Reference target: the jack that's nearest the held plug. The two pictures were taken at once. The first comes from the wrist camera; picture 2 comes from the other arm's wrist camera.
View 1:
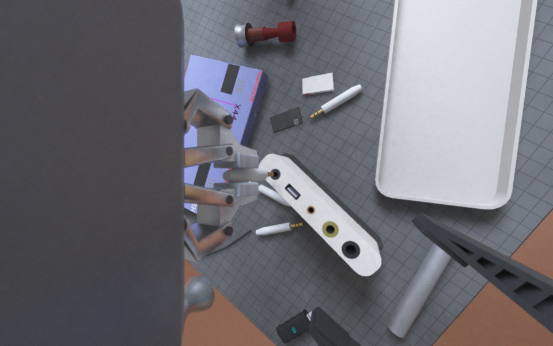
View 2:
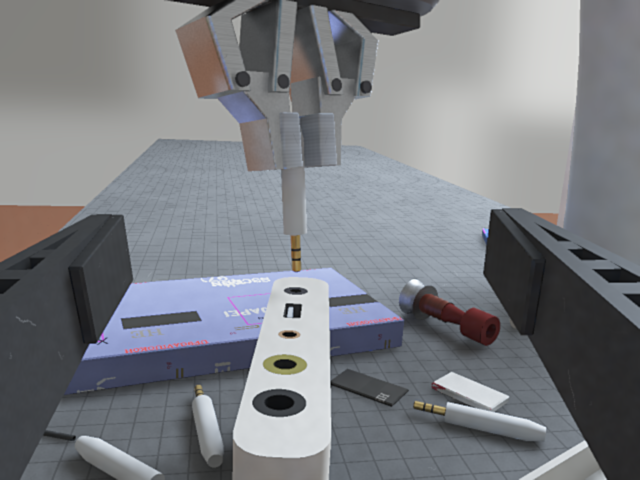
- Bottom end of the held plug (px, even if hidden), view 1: [271, 174]
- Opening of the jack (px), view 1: [275, 174]
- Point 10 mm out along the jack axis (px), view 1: [270, 174]
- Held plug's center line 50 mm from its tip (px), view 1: [230, 175]
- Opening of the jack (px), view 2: [295, 290]
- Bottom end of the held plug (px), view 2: [296, 271]
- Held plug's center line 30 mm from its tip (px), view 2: [293, 188]
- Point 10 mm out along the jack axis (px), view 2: [296, 264]
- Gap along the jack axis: 7.3 mm
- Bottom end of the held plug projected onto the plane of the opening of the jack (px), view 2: [295, 290]
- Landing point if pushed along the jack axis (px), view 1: [275, 174]
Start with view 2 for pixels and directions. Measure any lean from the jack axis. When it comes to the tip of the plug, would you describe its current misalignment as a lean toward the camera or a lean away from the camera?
Toward
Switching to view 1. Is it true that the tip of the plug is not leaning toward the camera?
No
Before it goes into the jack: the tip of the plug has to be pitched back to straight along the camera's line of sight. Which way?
Away from the lens
